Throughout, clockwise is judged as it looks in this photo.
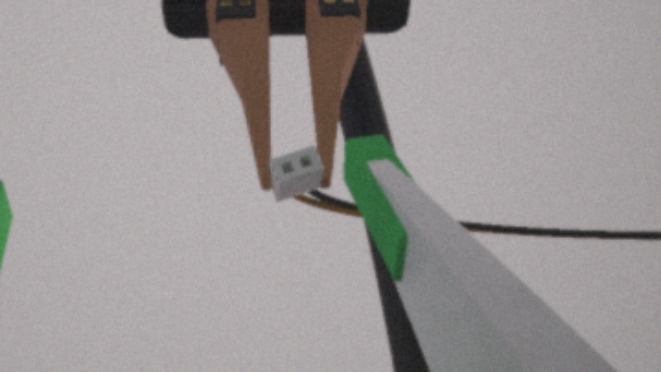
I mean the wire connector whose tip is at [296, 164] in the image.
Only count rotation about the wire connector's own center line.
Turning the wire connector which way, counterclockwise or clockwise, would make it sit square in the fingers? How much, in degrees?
Clockwise, 18°
